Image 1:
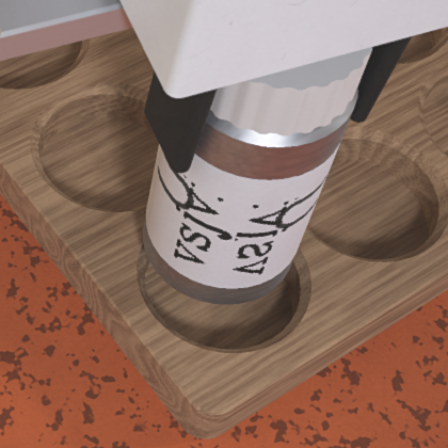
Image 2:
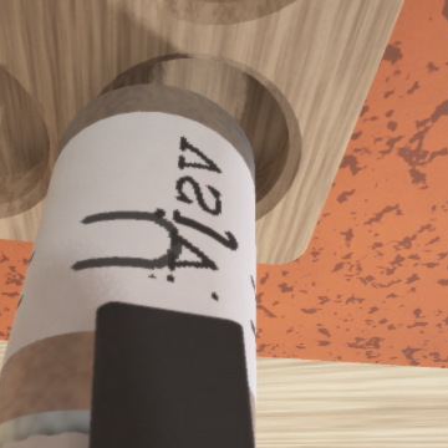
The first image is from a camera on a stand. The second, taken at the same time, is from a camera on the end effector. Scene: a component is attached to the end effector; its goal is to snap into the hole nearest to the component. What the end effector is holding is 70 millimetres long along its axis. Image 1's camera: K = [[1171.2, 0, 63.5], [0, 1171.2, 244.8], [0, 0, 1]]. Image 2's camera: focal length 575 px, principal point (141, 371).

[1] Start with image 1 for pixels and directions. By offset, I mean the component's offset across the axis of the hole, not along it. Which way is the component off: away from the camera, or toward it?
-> away
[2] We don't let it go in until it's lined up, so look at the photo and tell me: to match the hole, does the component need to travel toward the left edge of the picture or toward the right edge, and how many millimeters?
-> Toward the right edge, 3.5 mm
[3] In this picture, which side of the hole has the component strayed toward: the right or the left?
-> It has strayed toward the left.
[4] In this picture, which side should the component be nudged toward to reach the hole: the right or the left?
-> It should be nudged toward the right.
